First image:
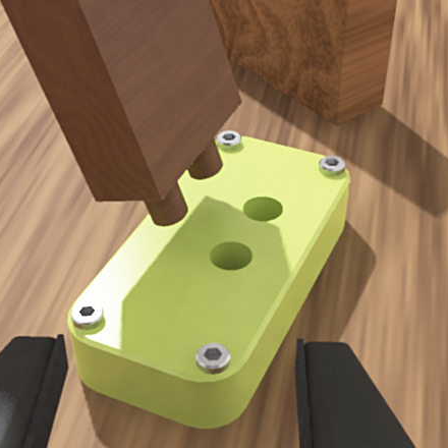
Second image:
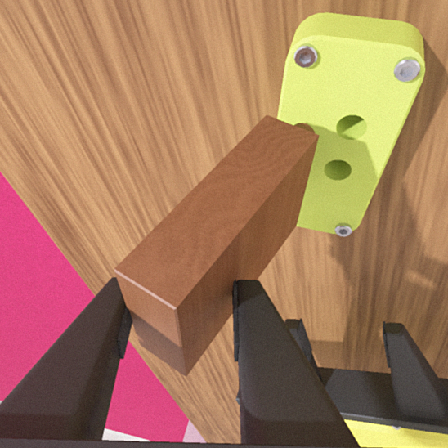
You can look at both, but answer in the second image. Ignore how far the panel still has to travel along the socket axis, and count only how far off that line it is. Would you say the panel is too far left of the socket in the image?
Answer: Yes
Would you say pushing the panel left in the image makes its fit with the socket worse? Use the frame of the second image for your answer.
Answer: Yes
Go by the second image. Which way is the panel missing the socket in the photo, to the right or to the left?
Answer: It's missing it to the left.
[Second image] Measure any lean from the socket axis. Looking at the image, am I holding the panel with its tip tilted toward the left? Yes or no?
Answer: No
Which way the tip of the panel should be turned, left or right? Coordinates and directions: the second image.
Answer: It should be turned to the left.
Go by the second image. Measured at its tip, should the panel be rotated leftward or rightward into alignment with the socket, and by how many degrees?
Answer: Leftward, 19°
